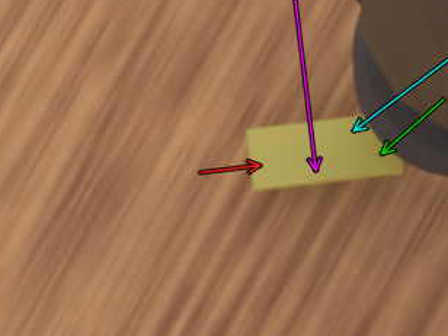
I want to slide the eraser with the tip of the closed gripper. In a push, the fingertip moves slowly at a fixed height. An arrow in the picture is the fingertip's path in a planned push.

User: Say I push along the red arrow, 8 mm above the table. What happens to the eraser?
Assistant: It slides along with almost no turn.
